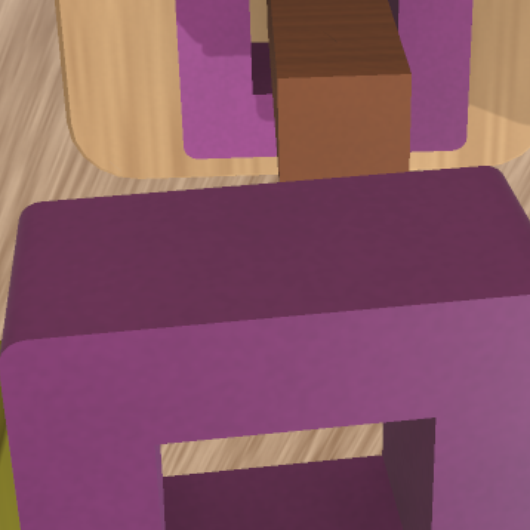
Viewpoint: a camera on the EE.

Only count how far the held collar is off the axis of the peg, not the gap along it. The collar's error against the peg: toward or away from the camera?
Away
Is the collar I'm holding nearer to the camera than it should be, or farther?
It's farther than it should be.
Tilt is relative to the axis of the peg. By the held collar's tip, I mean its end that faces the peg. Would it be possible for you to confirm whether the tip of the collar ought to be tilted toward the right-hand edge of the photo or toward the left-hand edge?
It ought to be tilted toward the right-hand edge.
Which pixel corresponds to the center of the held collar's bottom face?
(270, 377)
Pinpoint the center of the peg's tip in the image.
(344, 135)
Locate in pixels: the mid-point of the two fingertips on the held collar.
(282, 413)
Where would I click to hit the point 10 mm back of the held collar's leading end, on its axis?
(288, 481)
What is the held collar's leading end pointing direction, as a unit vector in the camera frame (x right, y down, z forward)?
[-0.10, -0.36, 0.93]
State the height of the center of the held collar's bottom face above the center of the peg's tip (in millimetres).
27.7 mm
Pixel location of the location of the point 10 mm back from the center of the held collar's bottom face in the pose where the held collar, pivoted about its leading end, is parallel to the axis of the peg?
(275, 482)
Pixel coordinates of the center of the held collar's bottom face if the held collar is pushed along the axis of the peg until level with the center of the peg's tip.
(261, 178)
